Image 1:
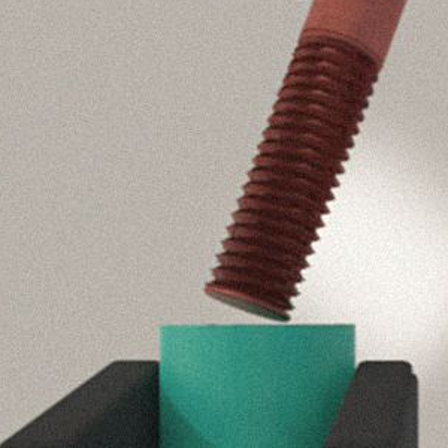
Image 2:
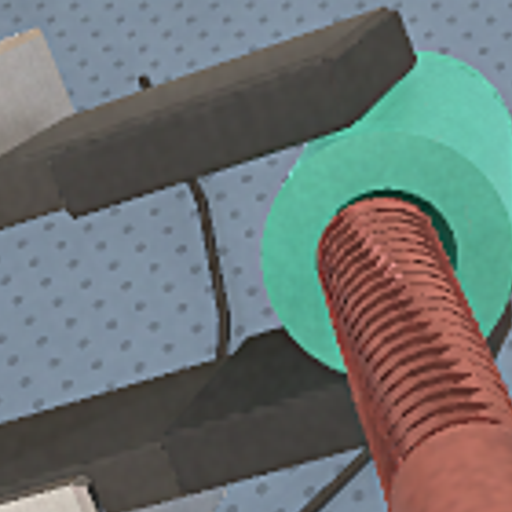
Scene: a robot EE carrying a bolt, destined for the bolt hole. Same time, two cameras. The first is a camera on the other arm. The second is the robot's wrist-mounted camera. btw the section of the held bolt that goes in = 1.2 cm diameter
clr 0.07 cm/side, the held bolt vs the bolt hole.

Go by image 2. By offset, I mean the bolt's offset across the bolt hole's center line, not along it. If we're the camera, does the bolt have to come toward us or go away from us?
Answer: away from us
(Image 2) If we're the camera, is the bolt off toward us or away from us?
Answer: toward us
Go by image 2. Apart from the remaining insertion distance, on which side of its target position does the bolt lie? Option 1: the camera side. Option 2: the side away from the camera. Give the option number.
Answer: 1
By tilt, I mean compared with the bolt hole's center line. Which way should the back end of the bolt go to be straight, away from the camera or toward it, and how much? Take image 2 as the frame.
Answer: Toward the camera, 10 degrees.
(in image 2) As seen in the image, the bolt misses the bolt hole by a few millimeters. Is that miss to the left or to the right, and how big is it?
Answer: To the left, 1.4 mm
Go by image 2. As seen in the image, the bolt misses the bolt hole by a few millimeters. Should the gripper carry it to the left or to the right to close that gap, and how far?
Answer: To the right, 1.4 mm
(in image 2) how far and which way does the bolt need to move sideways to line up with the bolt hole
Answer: 1.4 mm right
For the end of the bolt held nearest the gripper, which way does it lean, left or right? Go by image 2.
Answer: right
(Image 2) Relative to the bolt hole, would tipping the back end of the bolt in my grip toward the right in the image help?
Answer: No
